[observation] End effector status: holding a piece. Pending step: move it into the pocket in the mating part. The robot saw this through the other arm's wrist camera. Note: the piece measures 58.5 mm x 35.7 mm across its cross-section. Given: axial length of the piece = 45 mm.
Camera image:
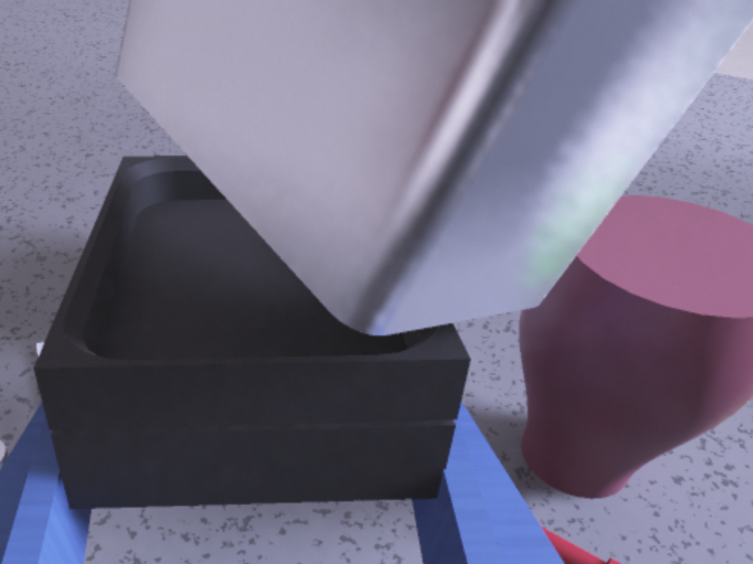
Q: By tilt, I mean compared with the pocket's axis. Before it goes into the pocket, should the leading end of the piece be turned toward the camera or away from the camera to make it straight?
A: toward
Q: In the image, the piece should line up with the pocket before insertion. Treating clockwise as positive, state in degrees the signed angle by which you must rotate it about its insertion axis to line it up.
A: +33°
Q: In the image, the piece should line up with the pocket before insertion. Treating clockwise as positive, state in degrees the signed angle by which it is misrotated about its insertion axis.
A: -33°
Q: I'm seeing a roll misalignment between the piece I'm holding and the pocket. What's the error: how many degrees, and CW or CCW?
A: 33° CCW
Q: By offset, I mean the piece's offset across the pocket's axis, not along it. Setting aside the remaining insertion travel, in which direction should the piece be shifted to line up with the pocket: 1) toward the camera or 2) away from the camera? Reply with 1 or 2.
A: 2
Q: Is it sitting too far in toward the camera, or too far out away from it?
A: Too far in toward the camera
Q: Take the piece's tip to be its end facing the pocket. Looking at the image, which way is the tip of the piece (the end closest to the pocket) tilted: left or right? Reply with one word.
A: left
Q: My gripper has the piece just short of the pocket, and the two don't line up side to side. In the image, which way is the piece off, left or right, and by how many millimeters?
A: Right, 9.8 mm
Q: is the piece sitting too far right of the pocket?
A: yes
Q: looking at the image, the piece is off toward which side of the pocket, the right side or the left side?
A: the right side
